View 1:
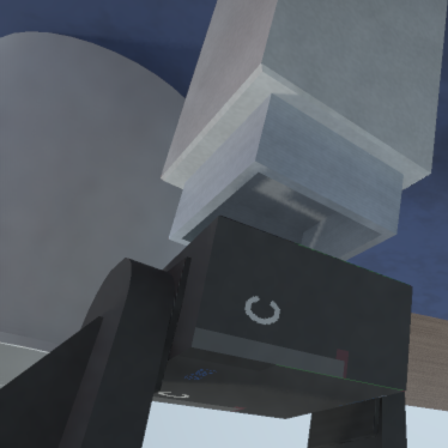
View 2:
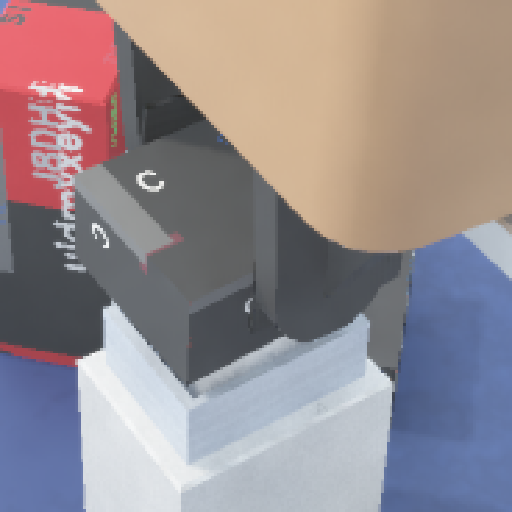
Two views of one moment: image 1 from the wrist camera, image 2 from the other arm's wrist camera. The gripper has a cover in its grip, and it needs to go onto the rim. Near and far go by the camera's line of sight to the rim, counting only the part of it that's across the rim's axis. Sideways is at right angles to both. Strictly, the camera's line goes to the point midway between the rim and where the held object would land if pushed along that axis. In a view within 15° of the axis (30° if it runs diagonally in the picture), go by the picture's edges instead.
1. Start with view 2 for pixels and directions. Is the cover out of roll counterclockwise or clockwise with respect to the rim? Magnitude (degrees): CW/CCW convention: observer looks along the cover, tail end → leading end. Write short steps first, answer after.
Across its leading end, its midline runs from (129, 320) to (337, 220)
Matched to the rim, that would run from (126, 317) to (339, 222)
So it's rolled about 2° counterclockwise
Final answer: counterclockwise, 2°
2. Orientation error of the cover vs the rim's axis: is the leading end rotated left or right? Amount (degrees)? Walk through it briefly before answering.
Leading end at (237, 268)
10 mm back along its center line: (240, 219)
If it were straight, that would be at (238, 217)
The difference has a component of 1.8 px right
At about 6.95 px/mm, that's 1.8 / 6.95 = 0.3 mm
Its tail end leans asin(0.3 / 10) = 2° that way, so its leading end points left
Final answer: left, 2°
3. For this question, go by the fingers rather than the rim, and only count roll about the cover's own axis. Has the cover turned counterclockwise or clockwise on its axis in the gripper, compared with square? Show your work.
Across its leading end, its midline runs from (129, 320) to (337, 220)
Square in the fingers, that would run from (124, 314) to (342, 225)
So it's rolled about 4° counterclockwise
Final answer: counterclockwise
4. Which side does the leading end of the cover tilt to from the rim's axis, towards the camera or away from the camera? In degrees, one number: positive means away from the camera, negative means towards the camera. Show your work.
Leading end at (237, 268)
10 mm back along its center line: (240, 219)
If it were straight, that would be at (238, 217)
The difference has a component of 1.6 px towards the camera
At about 4.64 px/mm, that's 1.6 / 4.64 = 0.3 mm
Its tail end leans asin(0.3 / 10) = 2° that way, so its leading end points away from the camera
Final answer: 2
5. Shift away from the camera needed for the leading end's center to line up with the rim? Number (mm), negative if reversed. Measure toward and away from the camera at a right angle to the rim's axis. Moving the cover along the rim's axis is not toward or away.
0.2
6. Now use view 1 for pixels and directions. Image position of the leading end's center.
(268, 290)
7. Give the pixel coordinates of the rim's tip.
(279, 236)
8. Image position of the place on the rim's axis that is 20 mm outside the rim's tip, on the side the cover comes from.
(255, 349)
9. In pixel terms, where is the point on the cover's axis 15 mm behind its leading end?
(253, 382)
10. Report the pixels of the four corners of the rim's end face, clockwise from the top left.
(168, 239), (254, 160), (396, 234), (295, 286)
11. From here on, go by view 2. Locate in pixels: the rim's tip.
(236, 315)
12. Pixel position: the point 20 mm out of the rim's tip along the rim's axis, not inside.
(238, 216)
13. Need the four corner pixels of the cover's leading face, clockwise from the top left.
(75, 258), (280, 166), (398, 278), (186, 387)
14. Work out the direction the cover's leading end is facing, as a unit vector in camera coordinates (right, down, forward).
[-0.05, 0.79, 0.62]
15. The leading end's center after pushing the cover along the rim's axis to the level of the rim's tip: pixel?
(235, 316)
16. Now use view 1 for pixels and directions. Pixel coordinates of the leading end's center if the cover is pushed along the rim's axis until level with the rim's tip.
(279, 237)
